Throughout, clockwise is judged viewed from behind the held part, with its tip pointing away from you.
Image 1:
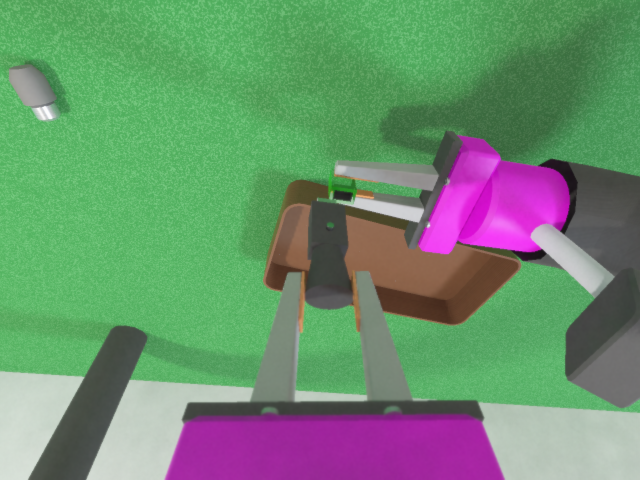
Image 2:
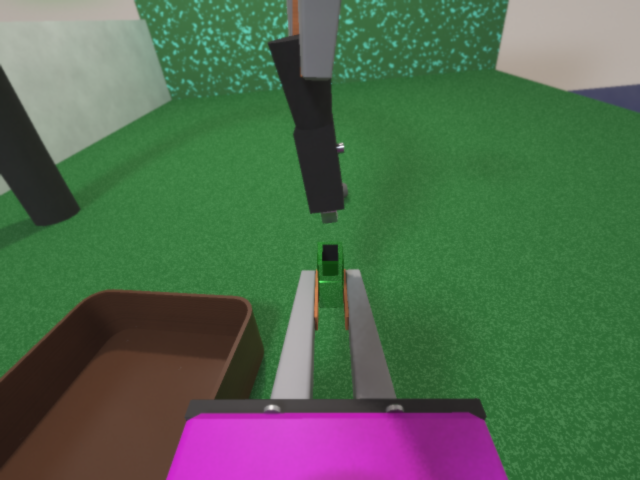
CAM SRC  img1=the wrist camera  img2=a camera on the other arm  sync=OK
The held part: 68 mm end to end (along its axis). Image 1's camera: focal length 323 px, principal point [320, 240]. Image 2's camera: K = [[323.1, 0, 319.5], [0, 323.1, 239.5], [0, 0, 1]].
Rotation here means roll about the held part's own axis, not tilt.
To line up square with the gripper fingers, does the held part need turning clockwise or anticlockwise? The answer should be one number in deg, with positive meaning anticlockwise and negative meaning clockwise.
12
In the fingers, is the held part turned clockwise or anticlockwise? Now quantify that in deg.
clockwise, 12°
